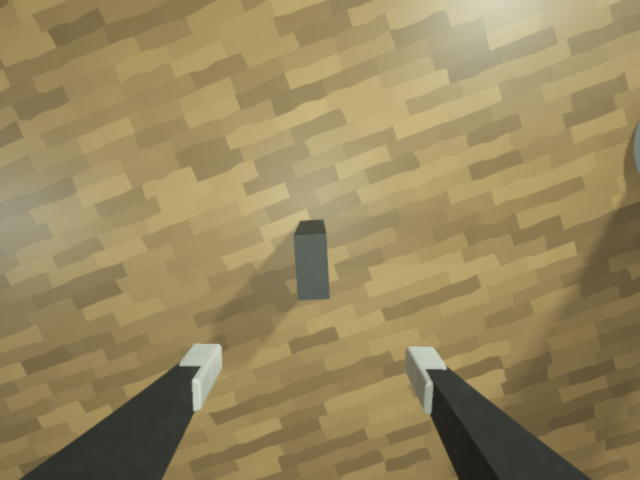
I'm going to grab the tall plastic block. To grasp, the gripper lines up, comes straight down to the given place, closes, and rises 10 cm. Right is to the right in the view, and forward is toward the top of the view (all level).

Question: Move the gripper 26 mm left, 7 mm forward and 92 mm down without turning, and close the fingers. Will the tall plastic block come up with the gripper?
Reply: No.

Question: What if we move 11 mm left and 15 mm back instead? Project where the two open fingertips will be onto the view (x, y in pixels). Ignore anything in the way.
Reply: [193, 397] and [372, 399]

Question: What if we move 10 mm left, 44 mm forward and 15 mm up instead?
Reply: [164, 235] and [390, 239]

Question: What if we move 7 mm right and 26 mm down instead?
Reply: [256, 325] and [406, 327]

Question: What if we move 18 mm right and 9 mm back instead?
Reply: [276, 381] and [456, 383]

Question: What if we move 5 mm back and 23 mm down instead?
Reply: [237, 341] and [390, 343]

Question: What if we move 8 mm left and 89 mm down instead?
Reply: [249, 282] and [354, 284]

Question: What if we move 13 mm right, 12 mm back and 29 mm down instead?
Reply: [272, 350] and [416, 352]

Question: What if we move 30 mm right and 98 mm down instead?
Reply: [313, 278] and [413, 279]
